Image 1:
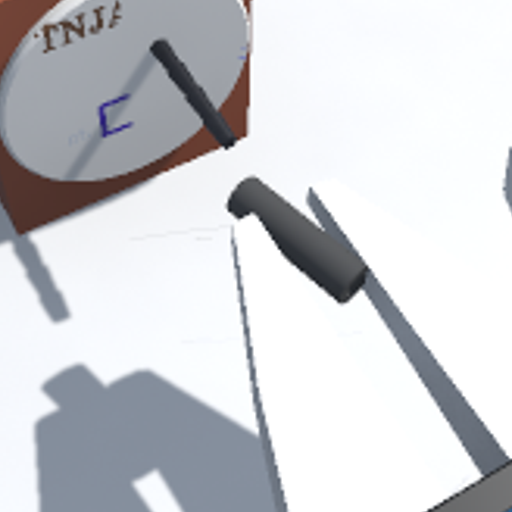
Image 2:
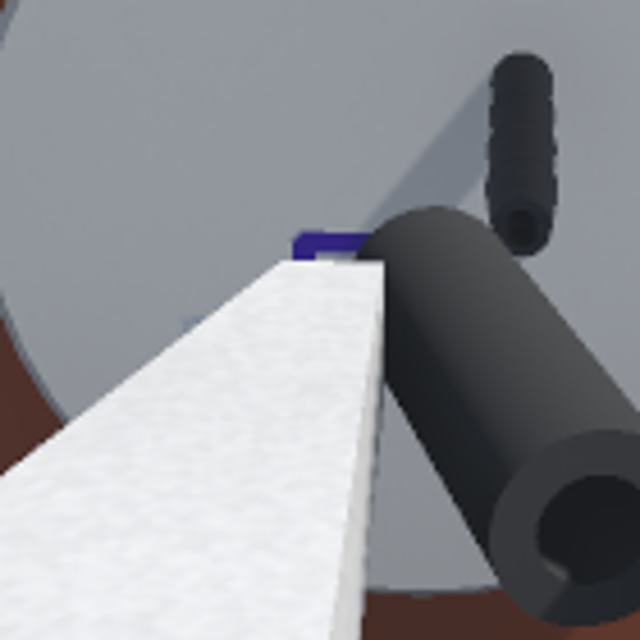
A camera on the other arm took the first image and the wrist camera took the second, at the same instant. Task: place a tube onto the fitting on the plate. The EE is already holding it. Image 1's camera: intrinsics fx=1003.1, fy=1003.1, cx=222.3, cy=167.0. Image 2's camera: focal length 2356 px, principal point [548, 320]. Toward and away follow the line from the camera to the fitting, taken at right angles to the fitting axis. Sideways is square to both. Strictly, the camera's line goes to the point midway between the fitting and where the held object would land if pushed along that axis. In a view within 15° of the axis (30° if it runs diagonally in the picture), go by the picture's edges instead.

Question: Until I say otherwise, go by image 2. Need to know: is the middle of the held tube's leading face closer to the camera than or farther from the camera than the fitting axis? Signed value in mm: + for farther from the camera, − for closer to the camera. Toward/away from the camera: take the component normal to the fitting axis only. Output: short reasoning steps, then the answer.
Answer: Image 2: leading end at [428, 285], fitting at [521, 228]
Image 1: leading end at [241, 193], fitting at [229, 143]
Let g be the gap along the axis, d the offset away from image 2's camera, and s the offset to the right in image 2
s ≈ -4.4 mm
In image 2 it looks 2.7 mm out along the axis: 0.32 g + 0.95 d + 0.05 s = 2.7
In image 1 it looks 8.5 mm out along the axis: 0.84 g + 0.5 d + 0.23 s = 8.5
Solving: g = 11.9 mm, d = -0.9 mm
Final answer: -0.9
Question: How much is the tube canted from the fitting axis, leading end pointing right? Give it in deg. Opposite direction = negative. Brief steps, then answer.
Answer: Leading end at [428, 285]
20 mm back along its center line: [543, 454]
If it were straight, that would be at [408, 458]
The difference has a component of 134.2 px right
At about 25.54 px/mm, that's 134.2 / 25.54 = 5.3 mm
Its back end leans asin(5.3 / 20) = 15° that way, so its leading end points left
Final answer: -15
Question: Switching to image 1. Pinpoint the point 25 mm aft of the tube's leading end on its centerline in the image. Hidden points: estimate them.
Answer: [346, 278]
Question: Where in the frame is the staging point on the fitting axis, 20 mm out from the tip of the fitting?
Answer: [285, 219]
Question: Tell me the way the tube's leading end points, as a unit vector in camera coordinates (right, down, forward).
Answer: [-0.70, -0.56, 0.43]
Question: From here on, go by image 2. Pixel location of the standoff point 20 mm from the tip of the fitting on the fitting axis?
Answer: [521, 372]
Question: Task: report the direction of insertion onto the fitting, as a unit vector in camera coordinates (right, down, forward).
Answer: [-0.01, -0.35, 0.94]
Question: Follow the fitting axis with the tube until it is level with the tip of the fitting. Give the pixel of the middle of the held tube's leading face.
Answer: [437, 207]
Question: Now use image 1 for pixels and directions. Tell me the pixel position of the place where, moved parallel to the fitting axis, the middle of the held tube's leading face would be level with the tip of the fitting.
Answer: [209, 148]
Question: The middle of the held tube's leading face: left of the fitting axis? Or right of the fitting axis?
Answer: left
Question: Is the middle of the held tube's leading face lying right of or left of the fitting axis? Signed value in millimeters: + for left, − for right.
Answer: 3.7
